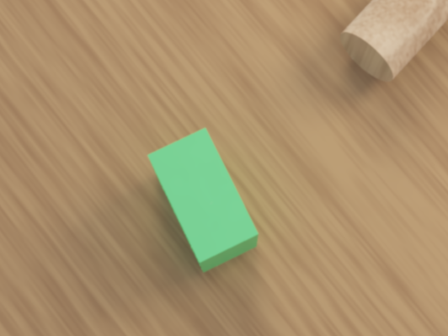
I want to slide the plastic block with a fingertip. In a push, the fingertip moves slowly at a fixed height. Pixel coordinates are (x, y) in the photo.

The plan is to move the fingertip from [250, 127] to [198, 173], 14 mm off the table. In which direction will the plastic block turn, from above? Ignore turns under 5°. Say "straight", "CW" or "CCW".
CCW
